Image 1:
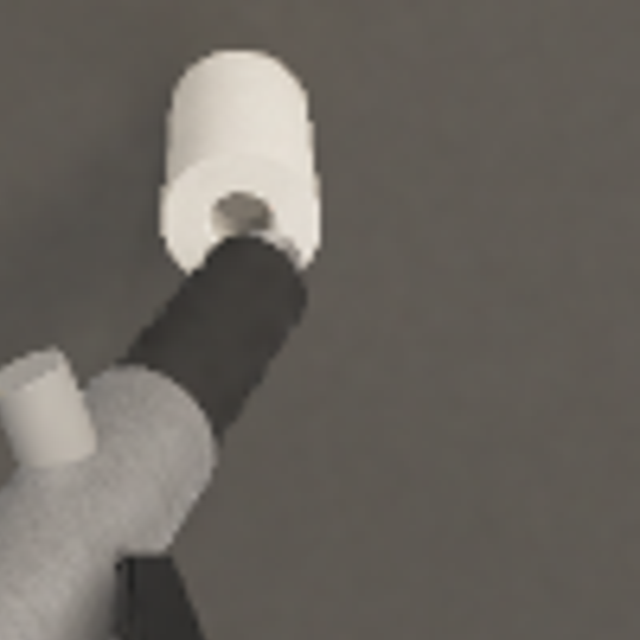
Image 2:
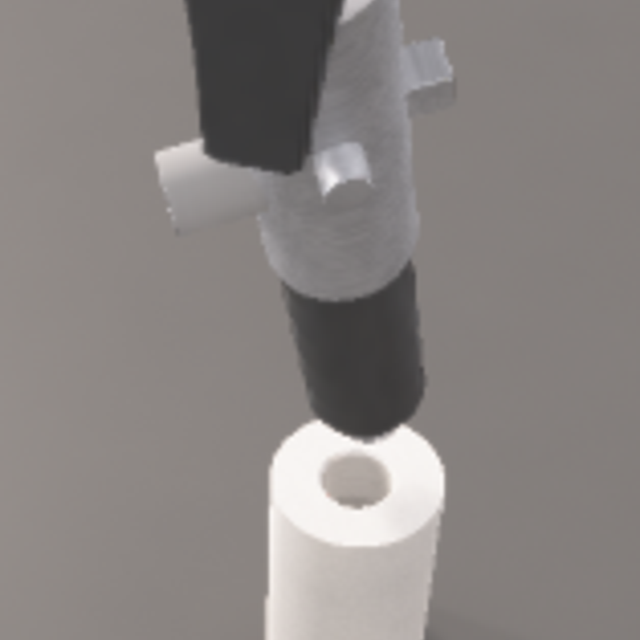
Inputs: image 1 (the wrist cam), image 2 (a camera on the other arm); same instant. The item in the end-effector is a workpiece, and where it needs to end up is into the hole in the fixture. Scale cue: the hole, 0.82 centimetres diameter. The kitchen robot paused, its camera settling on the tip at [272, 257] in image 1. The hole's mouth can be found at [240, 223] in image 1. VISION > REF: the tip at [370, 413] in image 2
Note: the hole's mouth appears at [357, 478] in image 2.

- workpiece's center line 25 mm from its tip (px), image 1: [200, 358]
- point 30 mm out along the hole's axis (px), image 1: [243, 369]
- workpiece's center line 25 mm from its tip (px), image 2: [353, 309]
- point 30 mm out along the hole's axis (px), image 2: [373, 283]
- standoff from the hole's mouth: 6.9 mm
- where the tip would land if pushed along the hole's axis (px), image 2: [366, 454]
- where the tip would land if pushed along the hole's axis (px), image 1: [271, 228]

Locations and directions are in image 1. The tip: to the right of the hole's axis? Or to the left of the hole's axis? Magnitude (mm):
3.8 mm right

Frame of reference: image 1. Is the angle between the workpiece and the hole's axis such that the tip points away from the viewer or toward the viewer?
away

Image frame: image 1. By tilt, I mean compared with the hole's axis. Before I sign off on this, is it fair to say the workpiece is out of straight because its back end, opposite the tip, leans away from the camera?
No

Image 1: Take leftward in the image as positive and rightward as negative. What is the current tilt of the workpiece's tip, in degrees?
-19°

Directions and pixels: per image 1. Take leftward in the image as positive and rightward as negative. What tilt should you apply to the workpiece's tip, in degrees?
19°

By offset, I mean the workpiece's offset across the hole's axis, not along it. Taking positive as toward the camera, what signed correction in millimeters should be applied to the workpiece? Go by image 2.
+3.7 mm

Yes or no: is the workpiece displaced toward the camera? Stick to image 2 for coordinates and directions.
No

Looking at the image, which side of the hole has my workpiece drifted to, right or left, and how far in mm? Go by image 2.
Right, 0.8 mm

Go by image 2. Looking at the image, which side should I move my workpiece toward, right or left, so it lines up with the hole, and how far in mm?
Left, 0.8 mm
